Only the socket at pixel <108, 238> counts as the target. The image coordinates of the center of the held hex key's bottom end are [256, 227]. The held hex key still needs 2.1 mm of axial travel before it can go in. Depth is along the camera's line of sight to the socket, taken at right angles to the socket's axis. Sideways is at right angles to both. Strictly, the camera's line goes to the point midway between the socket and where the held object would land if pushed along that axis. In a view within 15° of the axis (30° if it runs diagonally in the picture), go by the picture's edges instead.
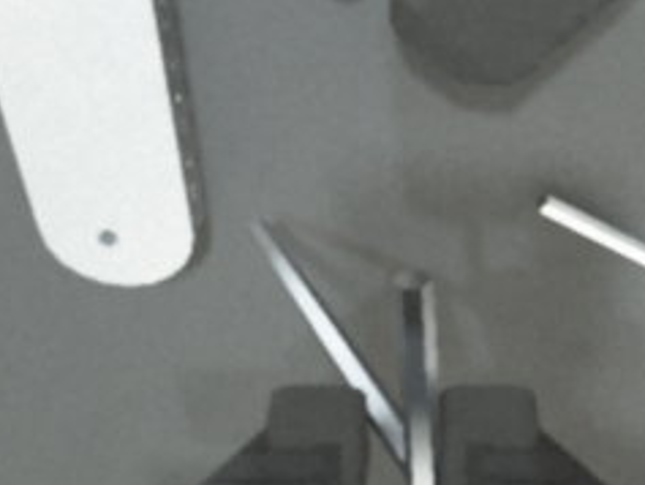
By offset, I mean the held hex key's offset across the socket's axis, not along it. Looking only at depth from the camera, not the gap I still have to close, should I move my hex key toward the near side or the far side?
Toward the far side.
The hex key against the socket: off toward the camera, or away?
toward the camera
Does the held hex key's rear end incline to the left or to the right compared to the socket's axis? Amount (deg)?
Right, 17.8°
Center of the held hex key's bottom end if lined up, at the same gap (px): [104, 246]
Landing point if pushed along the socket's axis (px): [259, 218]
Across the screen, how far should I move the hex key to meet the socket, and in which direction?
23 mm to the left
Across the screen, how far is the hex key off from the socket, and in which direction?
23 mm to the right
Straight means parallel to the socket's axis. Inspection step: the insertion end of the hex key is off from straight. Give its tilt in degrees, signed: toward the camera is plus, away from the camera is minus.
-26.2°
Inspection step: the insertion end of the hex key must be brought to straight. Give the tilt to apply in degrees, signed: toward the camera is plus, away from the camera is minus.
26.2°
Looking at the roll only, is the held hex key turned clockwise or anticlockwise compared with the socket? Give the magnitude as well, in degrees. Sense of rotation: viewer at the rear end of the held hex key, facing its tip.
Can't tell exactly from this view: probably between 24.0° clockwise and 19.0° anticlockwise. I'd look again from closer, or from another side.
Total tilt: 31.3°
